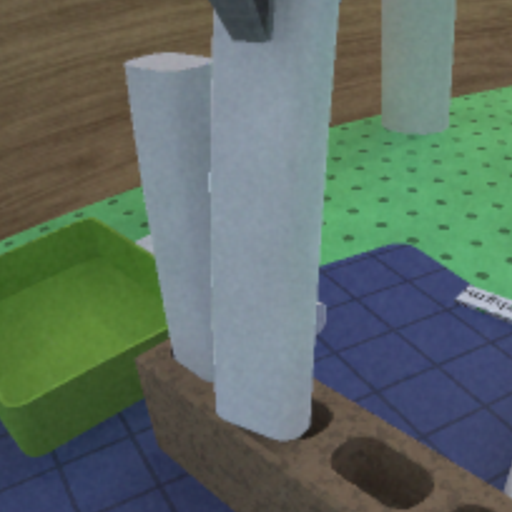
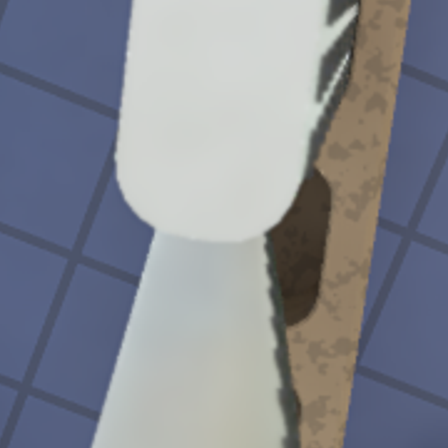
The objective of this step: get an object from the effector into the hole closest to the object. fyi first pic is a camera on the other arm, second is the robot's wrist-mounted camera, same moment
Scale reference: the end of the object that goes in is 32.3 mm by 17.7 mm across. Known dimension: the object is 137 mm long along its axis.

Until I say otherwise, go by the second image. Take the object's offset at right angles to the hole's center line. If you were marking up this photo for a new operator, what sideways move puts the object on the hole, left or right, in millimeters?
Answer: Right, 9.8 mm
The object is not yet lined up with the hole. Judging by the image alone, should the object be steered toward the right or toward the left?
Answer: Toward the right
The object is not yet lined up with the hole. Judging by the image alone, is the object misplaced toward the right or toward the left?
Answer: Toward the left
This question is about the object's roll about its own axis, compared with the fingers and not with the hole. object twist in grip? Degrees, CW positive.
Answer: -8°
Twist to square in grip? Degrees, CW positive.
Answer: +8°
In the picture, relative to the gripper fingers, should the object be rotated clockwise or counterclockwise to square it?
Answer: It should be rotated clockwise.
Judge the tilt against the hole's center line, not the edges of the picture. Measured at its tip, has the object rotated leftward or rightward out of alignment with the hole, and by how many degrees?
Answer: Leftward, 7°
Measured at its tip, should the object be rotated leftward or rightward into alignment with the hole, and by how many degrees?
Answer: Rightward, 7°
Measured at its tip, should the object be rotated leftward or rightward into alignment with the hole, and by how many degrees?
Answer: Rightward, 7°
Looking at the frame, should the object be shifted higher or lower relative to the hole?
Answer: Lower
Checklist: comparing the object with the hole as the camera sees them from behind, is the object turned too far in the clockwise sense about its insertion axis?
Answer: No
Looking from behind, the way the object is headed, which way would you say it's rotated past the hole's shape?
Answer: Counterclockwise.
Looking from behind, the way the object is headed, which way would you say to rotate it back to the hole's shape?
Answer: Clockwise.
